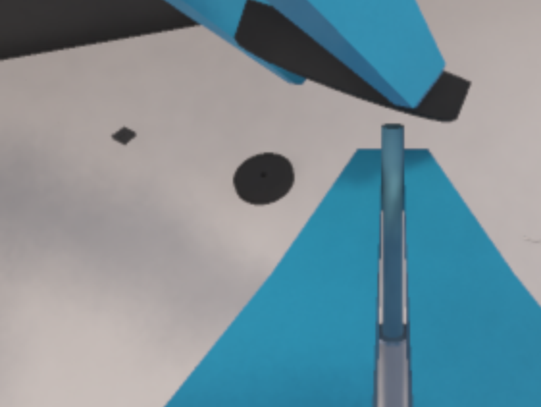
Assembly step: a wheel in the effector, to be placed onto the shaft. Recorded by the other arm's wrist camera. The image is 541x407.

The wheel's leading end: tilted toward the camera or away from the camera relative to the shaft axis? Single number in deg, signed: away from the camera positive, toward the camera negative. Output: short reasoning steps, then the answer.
If it were straight, the wheel would be seen about 80° from end-on
It's seen about 84° from end-on
Its back end leans 84 - 80 = 4° away from the camera, so its leading end points toward the camera
So: -4
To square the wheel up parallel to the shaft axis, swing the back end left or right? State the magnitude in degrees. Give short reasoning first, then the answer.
Leading end at [347, 79]
10 mm back along its center line: [363, 36]
If it were straight, that would be at [346, 34]
The difference has a component of 16.5 px right
At about 4.64 px/mm, that's 16.5 / 4.64 = 3.6 mm
Its back end leans asin(3.6 / 10) = 21° that way, so its leading end points left
So: left, 21 degrees
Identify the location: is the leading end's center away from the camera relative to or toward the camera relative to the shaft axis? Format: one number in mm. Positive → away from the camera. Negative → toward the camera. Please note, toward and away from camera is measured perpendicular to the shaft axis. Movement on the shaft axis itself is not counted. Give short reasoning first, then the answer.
Leading end at [347, 79], shaft at [392, 126]
Gap along the axis ≈ 11.9 mm
Pushed straight on, it lands at [348, 132]
Its miss has a component of 5.9 px toward the camera
Scale that way ≈ 1.16 px/mm
Offset = 5.9 / 1.16 = 5.1 mm
So: -5.1
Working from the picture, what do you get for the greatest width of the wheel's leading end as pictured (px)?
237 px
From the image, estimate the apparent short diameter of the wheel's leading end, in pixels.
24 px
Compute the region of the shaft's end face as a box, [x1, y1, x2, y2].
[381, 123, 404, 129]
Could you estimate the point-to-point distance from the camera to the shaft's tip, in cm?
12.7 cm
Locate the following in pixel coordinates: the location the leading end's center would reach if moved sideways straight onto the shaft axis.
[392, 75]
